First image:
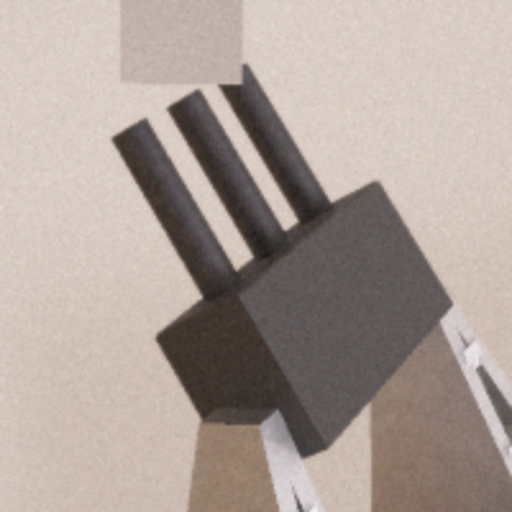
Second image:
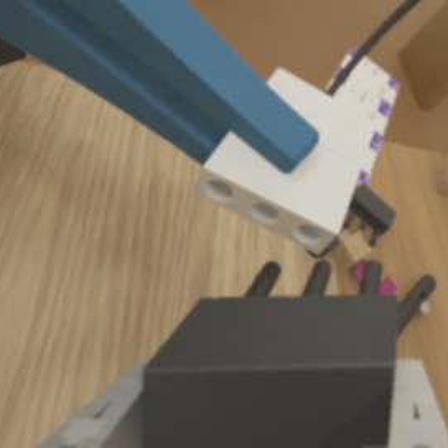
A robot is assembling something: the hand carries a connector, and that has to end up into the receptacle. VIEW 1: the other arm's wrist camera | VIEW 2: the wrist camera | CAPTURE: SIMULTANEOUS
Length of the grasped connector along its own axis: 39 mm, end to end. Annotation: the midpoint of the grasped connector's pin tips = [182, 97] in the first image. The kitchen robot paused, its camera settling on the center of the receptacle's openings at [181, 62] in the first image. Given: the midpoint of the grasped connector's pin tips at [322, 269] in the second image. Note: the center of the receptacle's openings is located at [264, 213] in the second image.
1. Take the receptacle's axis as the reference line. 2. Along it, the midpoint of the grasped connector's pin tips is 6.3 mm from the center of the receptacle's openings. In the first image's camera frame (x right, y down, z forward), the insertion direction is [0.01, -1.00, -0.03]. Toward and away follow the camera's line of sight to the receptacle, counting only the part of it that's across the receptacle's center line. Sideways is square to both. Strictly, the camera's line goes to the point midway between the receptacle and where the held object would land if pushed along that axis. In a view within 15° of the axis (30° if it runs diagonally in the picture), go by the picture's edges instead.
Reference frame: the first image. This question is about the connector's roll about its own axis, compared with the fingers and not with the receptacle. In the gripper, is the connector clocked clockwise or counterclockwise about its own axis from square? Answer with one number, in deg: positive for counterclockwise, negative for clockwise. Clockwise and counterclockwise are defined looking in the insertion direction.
-1
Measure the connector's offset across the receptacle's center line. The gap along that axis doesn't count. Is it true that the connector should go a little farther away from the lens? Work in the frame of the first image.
No
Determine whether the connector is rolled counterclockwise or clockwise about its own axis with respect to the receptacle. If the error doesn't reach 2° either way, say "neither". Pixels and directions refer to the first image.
Counterclockwise
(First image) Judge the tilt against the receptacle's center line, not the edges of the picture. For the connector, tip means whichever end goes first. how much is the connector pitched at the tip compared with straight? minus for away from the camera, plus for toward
-10°
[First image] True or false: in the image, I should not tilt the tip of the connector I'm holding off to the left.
True
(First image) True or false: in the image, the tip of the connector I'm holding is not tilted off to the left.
False
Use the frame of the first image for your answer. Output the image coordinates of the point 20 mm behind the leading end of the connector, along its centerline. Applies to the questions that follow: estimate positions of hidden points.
[269, 244]
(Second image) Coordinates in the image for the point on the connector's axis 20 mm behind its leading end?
[301, 324]
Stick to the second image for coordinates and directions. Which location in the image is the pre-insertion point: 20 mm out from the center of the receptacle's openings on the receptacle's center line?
[220, 295]
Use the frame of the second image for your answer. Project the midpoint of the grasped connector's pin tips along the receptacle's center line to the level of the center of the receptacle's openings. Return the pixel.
[330, 245]
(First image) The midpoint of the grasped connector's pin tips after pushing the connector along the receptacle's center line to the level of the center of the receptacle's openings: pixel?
[182, 45]
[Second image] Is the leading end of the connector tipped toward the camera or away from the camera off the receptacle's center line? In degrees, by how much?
32° away
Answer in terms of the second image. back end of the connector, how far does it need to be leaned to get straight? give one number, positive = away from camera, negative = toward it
+32°
